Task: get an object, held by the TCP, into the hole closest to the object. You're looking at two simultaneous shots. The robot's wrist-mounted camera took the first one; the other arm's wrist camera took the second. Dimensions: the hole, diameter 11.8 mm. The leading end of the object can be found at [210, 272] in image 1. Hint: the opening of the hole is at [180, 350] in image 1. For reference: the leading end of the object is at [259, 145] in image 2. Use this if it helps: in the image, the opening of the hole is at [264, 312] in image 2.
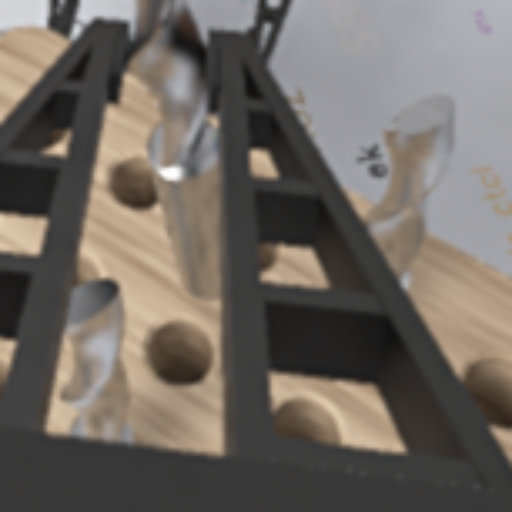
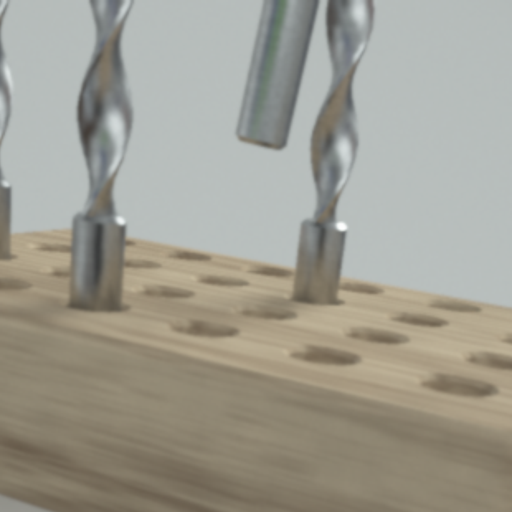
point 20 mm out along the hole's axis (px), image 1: [181, 300]
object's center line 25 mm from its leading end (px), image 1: [193, 190]
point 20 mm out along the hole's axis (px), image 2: [275, 210]
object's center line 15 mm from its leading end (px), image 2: [277, 62]
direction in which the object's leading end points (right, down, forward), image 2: [-0.22, 0.91, 0.34]
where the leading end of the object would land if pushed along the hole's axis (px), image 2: [242, 309]
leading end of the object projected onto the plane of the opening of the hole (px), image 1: [205, 355]

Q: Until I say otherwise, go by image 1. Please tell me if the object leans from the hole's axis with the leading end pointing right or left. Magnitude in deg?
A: 7 degrees right

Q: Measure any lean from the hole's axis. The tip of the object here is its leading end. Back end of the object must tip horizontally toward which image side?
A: Right
